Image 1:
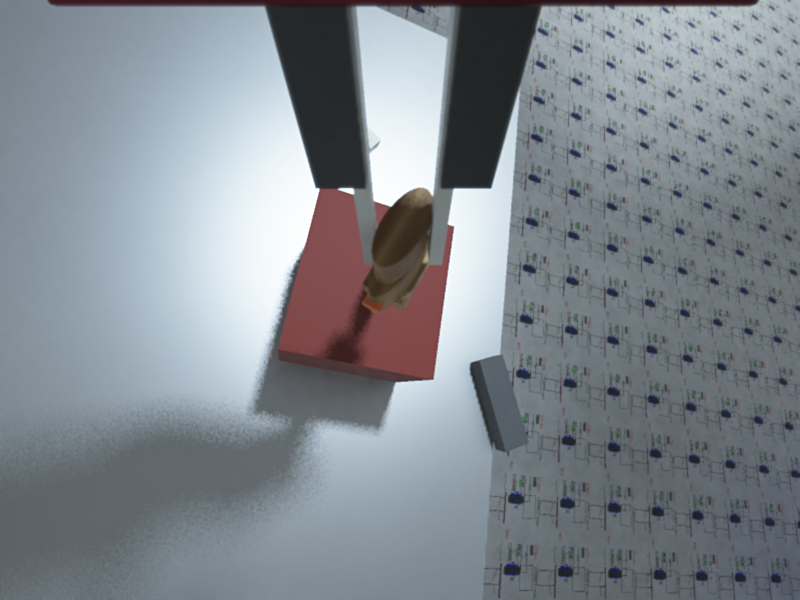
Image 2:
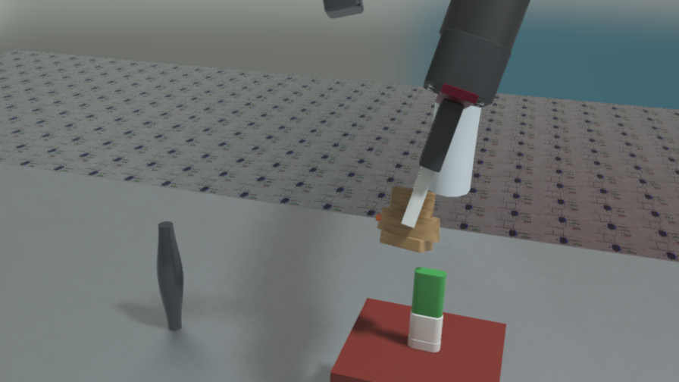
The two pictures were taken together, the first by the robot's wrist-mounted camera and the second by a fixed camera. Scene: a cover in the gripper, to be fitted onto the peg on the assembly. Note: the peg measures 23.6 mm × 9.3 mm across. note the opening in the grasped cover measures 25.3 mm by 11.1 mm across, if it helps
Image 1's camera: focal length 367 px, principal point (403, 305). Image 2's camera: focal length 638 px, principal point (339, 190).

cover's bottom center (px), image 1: (401, 270)
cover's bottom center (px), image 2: (405, 246)
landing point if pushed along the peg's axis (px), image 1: (392, 279)

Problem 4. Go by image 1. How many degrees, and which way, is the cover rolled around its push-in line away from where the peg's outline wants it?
20° clockwise.
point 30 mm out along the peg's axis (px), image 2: (433, 235)

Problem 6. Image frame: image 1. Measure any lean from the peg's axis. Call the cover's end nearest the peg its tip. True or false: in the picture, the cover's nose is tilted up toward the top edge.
False
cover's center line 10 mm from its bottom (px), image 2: (407, 232)
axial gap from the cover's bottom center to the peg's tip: 15.4 mm

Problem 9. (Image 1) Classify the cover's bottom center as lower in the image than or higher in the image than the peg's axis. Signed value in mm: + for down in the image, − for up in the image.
19.5

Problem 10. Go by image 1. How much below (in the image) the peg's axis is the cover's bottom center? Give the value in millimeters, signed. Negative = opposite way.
19.5

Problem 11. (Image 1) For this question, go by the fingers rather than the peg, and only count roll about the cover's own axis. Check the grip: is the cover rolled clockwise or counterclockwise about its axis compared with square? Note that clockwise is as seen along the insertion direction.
clockwise

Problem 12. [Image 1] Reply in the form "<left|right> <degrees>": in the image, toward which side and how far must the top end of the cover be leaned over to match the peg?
right 17

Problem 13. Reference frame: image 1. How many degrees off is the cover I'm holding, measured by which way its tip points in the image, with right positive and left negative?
17°
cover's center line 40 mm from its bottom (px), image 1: (403, 228)
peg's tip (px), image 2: (430, 271)
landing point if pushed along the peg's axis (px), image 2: (404, 264)

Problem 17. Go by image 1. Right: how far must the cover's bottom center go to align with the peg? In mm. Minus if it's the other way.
7.9
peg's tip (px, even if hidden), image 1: (406, 245)
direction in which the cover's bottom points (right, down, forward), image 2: [-0.12, 0.98, 0.13]
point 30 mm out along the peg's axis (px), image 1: (427, 220)

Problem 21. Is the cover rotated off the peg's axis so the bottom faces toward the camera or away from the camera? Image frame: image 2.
toward

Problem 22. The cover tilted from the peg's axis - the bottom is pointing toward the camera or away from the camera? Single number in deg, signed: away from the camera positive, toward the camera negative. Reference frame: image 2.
-17
